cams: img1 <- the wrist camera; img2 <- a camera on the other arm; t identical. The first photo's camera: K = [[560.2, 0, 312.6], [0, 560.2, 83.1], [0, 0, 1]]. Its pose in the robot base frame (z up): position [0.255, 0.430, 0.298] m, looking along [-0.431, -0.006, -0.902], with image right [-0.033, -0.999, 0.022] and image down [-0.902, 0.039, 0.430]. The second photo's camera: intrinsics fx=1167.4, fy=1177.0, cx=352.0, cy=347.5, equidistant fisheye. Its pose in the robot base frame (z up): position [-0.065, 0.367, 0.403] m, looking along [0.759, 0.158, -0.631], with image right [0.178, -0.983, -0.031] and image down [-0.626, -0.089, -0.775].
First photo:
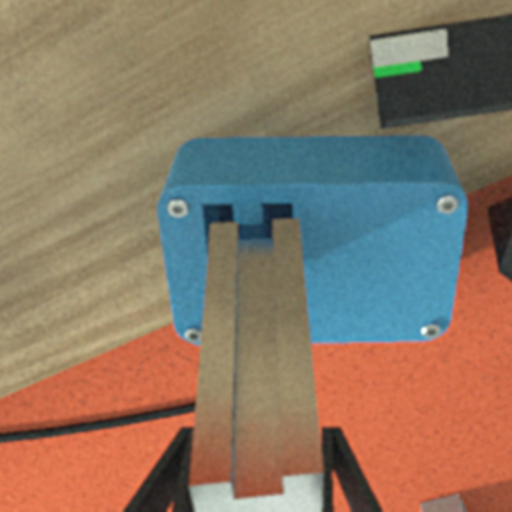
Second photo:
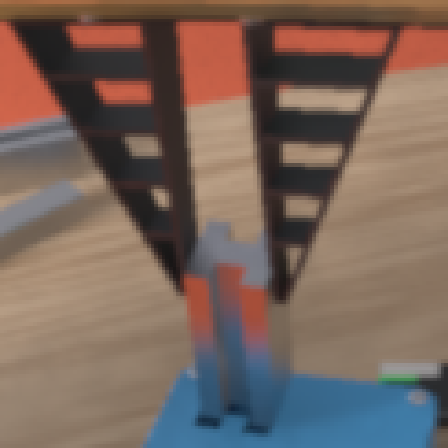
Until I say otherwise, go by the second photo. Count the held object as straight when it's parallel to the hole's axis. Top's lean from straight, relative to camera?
9° toward the camera.
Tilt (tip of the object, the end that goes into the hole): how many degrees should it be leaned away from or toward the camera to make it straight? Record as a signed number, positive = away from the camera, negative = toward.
-9°
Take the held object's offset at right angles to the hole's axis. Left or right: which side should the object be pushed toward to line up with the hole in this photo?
left
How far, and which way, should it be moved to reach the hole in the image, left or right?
2.0 mm left
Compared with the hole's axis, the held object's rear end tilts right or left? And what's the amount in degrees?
Right, 1°
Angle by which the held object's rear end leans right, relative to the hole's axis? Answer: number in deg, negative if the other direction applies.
1
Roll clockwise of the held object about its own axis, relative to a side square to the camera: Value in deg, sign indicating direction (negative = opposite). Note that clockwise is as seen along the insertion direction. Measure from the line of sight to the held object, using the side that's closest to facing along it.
19
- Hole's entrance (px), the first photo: (249, 238)
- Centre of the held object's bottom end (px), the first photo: (257, 250)
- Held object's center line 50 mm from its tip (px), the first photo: (259, 494)
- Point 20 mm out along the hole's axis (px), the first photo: (241, 303)
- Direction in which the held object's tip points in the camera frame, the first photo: [-0.09, -0.55, 0.83]
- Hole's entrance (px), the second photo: (241, 404)
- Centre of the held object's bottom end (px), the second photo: (247, 393)
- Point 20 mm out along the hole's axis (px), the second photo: (234, 347)
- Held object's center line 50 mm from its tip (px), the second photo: (236, 258)
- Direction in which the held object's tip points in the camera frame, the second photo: [-0.01, 0.67, 0.74]
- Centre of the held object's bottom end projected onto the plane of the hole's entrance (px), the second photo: (249, 405)
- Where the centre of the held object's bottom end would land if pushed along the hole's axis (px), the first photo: (258, 238)
